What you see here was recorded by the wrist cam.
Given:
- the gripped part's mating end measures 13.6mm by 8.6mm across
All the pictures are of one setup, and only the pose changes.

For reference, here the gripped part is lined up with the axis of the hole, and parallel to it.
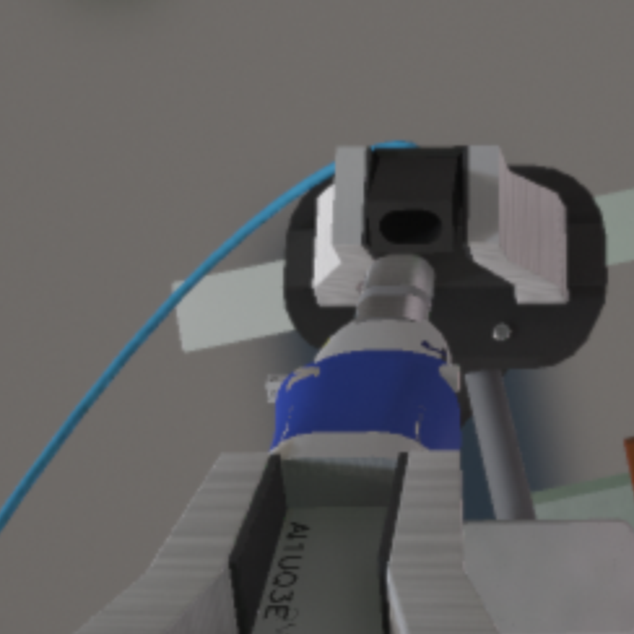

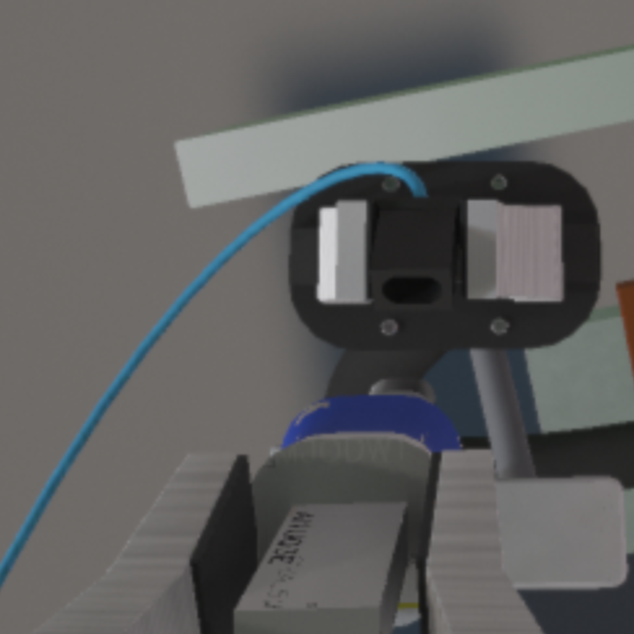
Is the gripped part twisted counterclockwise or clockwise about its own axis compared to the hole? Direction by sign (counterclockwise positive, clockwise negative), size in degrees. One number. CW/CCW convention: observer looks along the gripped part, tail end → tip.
0
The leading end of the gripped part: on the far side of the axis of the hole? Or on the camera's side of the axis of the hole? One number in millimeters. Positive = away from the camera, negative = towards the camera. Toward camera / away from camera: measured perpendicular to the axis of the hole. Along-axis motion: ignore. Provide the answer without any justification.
5.8
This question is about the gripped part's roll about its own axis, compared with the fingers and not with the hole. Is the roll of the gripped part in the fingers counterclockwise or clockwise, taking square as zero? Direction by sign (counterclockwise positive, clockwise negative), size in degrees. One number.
0
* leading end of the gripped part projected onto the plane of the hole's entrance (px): (414, 308)
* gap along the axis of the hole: 24.1 mm

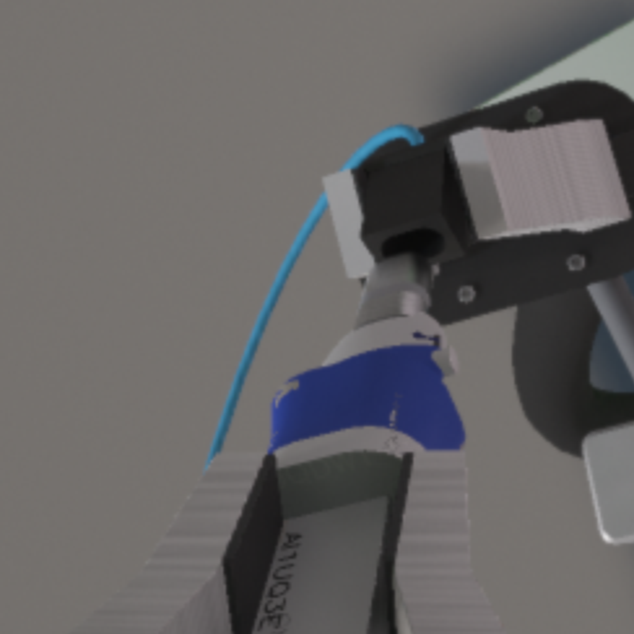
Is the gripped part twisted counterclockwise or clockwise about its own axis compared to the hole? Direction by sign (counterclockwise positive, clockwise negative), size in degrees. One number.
-3
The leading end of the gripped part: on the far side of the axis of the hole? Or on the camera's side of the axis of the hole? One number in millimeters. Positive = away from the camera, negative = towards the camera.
0.5
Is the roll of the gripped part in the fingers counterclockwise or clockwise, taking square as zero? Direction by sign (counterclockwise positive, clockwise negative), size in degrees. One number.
17
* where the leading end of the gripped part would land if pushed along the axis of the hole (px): (404, 247)
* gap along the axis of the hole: 5.4 mm

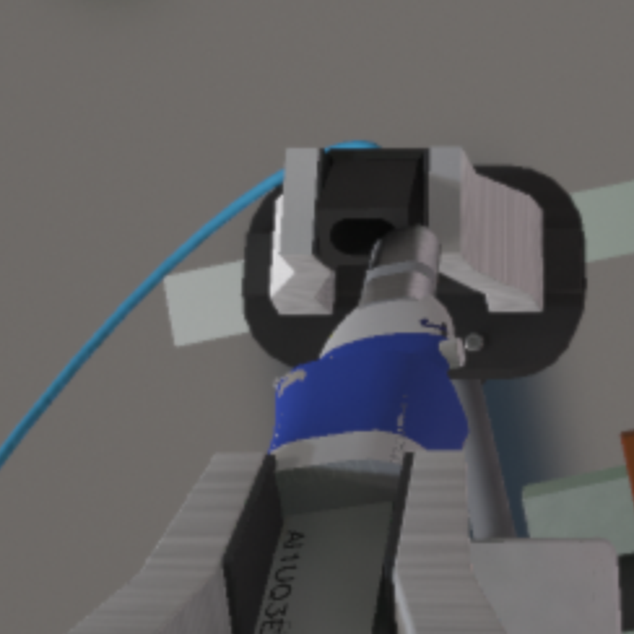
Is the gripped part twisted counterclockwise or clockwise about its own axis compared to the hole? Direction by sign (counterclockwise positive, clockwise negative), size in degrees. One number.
13
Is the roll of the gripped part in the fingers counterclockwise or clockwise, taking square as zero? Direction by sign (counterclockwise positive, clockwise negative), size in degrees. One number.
13
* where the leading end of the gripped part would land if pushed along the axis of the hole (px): (410, 238)
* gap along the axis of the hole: 0.5 mm

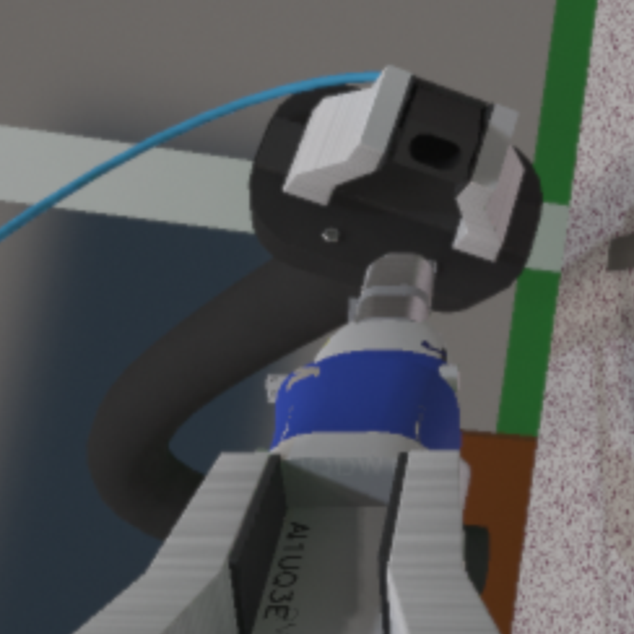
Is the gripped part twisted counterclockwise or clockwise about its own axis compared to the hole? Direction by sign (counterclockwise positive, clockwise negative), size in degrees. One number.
22
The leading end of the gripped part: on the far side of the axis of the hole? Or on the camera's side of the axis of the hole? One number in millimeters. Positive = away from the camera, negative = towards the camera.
-0.4
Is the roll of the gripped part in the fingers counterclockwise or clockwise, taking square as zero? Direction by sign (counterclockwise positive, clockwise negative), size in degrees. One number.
0
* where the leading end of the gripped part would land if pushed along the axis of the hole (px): (427, 149)
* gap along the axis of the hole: 53.3 mm

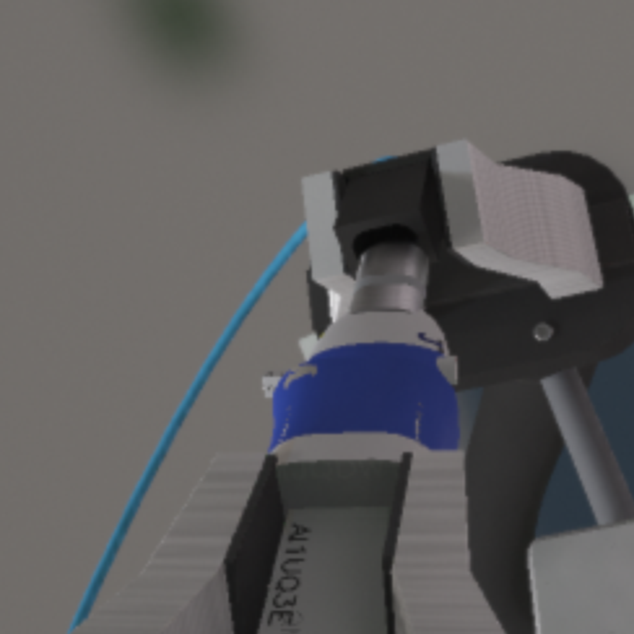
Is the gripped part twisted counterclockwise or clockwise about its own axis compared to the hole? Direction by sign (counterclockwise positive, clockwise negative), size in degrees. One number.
-14
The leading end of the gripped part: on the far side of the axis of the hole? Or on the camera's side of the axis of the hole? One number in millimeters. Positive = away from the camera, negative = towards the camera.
0.2
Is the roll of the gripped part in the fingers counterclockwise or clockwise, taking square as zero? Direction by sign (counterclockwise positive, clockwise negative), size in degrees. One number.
0
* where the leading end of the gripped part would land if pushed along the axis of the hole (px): (397, 248)
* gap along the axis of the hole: 1.9 mm

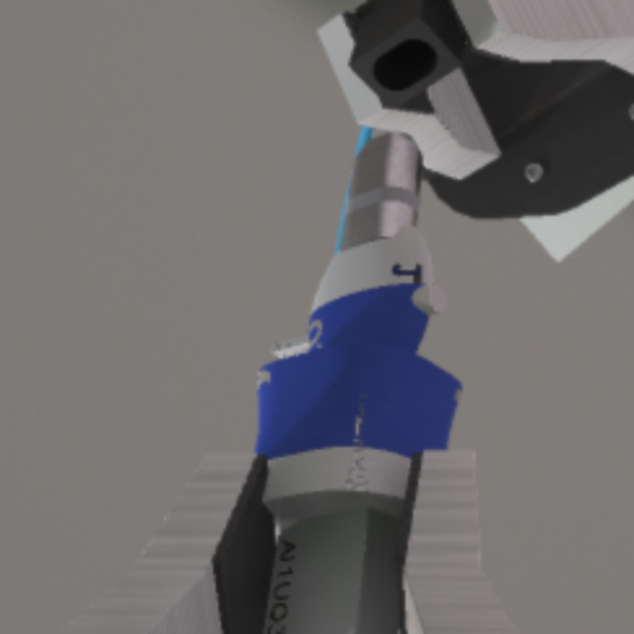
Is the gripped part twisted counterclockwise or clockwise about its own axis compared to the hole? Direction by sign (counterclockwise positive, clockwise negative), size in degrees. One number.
-5
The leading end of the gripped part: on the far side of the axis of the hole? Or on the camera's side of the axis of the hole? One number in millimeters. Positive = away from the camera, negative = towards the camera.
6.5
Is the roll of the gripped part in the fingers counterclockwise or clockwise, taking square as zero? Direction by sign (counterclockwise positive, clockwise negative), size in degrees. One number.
30
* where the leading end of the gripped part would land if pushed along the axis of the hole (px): (400, 93)
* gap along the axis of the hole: 17.6 mm

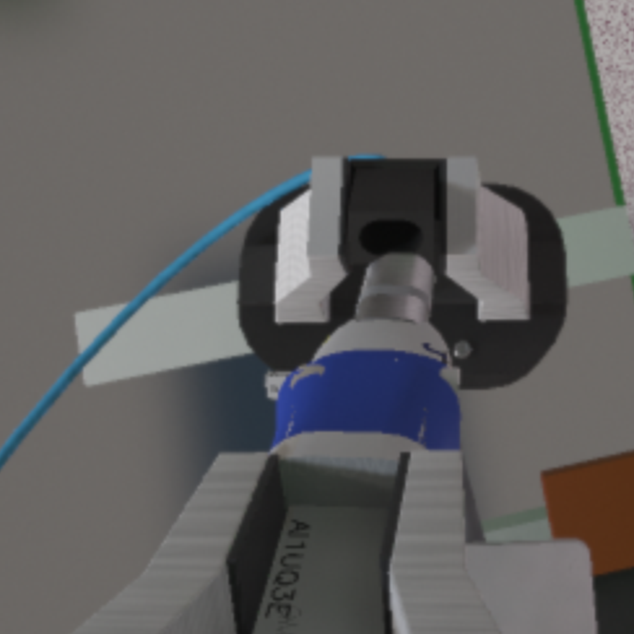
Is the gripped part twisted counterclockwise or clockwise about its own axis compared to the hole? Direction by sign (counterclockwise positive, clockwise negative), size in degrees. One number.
0
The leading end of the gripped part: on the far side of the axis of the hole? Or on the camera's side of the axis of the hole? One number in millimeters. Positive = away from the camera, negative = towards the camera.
-1.3
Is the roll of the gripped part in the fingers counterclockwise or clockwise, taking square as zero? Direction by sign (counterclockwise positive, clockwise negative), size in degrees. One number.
-3
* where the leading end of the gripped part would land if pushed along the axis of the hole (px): (405, 233)
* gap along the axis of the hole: 13.5 mm
